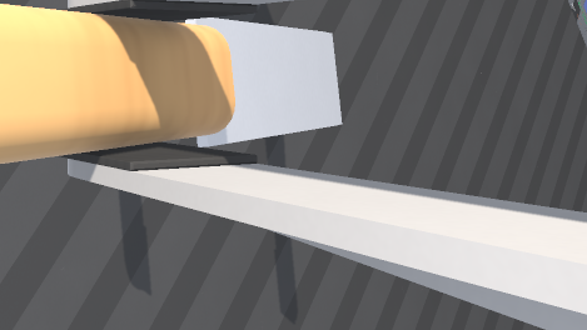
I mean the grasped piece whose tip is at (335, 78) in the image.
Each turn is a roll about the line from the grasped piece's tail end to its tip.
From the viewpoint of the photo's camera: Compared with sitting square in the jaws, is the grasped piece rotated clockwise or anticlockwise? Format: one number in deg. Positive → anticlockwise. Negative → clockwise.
6
